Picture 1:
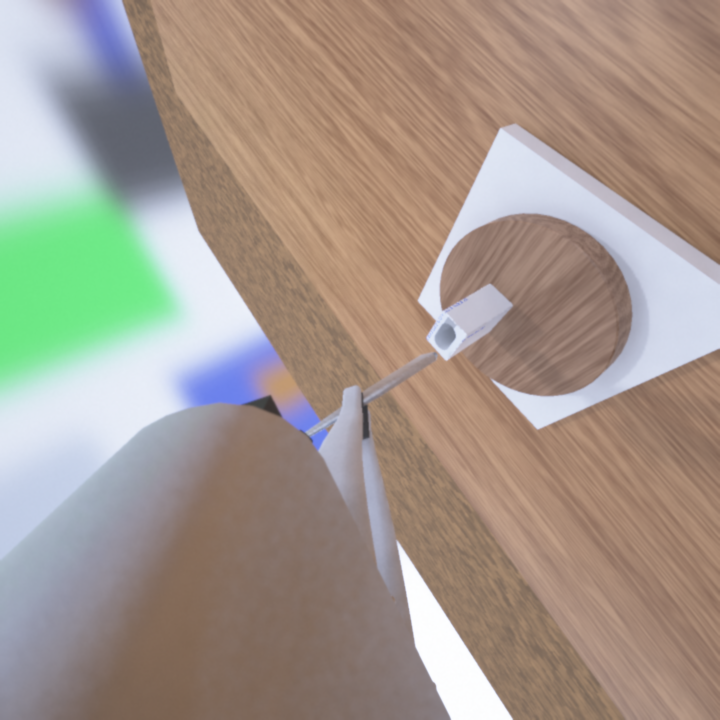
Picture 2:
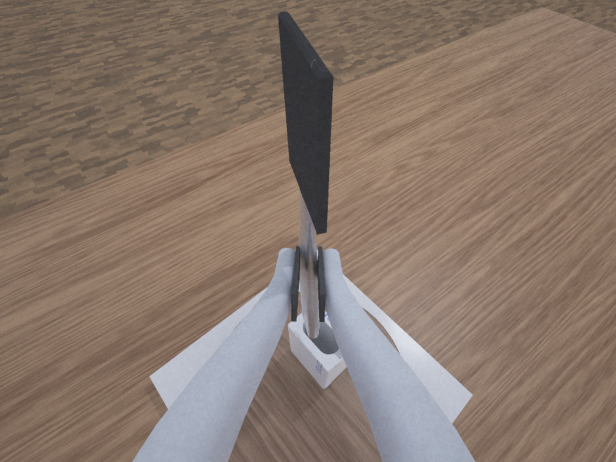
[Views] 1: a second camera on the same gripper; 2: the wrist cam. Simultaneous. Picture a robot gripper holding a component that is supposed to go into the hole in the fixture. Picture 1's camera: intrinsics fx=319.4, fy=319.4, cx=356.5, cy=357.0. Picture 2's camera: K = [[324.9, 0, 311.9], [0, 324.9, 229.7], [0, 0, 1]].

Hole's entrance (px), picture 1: x=444, y=337
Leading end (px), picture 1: x=432, y=354
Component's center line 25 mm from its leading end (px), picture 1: x=401, y=374
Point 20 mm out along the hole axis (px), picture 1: x=421, y=351
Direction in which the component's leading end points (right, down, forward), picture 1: [0.82, -0.48, 0.32]
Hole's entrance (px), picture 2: x=321, y=334
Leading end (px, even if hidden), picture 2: x=310, y=325
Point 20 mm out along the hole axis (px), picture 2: x=322, y=320
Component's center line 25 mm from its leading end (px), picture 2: x=309, y=302
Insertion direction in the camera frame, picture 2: [-0.02, 0.59, 0.80]
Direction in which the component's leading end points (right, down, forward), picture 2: [0.01, 0.64, 0.77]
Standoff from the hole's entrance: 12.6 mm
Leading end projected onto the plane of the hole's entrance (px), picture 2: x=309, y=334
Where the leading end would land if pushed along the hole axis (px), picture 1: x=447, y=345

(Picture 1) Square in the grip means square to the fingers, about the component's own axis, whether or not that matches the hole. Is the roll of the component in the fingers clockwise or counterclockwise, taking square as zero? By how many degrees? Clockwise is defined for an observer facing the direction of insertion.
16.3° counterclockwise

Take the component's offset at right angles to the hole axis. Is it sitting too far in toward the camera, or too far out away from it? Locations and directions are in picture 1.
Too far out away from it

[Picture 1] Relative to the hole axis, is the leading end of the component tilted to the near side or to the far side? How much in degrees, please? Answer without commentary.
3.4° to the near side

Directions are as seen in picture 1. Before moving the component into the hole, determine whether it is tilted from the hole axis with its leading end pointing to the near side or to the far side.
Near side

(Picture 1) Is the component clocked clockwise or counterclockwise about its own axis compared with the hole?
Clockwise
